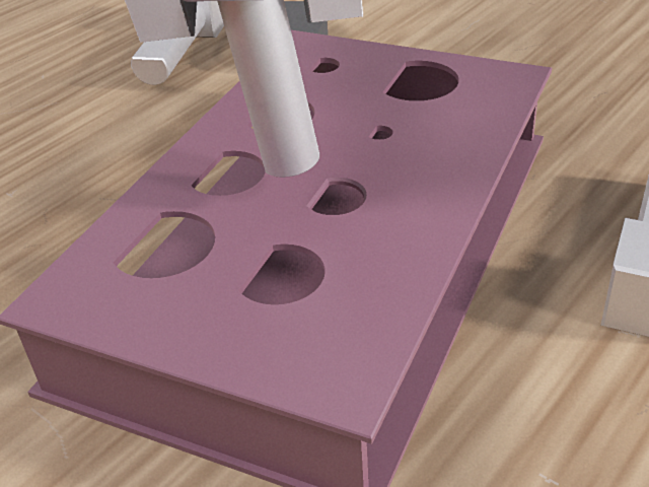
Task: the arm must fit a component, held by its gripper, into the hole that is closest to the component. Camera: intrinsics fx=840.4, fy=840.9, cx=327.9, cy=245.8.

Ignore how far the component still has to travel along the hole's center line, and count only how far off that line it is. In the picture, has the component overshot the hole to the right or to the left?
It has overshot to the left.
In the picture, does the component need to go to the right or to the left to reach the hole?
It needs to go to the right.
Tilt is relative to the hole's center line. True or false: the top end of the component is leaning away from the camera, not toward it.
True
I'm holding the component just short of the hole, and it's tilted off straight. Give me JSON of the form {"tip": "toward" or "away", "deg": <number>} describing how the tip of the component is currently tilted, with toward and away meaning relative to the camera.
{"tip": "toward", "deg": 1.9}
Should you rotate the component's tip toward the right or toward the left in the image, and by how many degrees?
Toward the left, 7.4°
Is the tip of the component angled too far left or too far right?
Too far right
